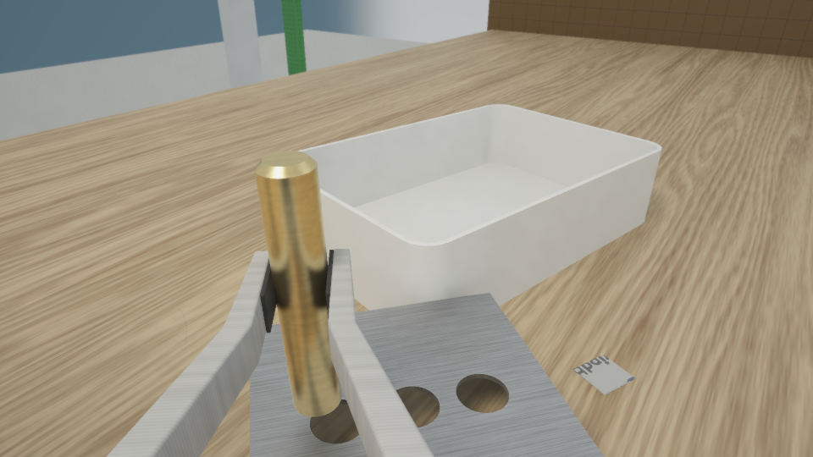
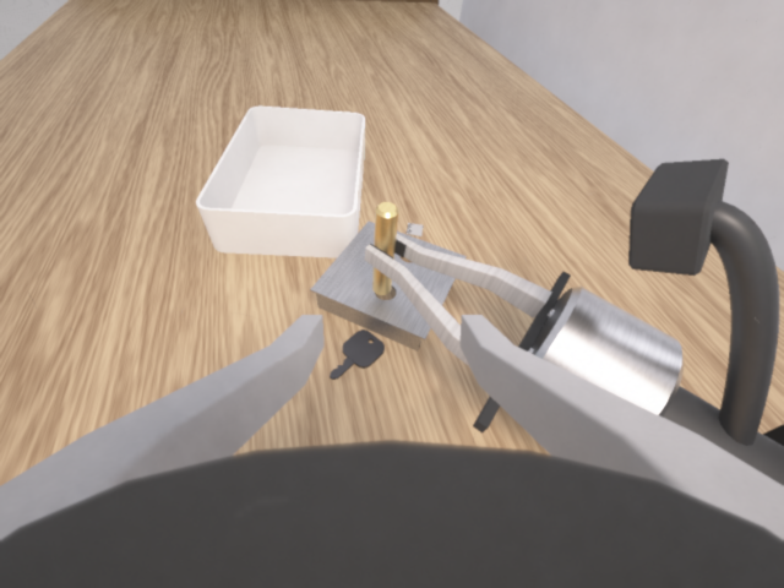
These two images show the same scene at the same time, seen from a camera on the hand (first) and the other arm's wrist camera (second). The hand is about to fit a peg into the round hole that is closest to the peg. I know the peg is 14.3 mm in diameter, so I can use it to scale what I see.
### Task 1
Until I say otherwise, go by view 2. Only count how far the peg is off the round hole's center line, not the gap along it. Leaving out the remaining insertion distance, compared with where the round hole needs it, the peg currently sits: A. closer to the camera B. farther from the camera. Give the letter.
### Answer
A
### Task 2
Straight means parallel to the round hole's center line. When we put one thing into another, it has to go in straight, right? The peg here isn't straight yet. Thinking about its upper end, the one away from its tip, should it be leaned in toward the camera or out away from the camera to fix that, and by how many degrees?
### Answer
Out away from the camera, 2 degrees.
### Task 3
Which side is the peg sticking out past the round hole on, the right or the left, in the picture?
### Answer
left
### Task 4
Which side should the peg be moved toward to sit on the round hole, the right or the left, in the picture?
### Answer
right
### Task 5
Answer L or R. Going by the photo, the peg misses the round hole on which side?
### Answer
L
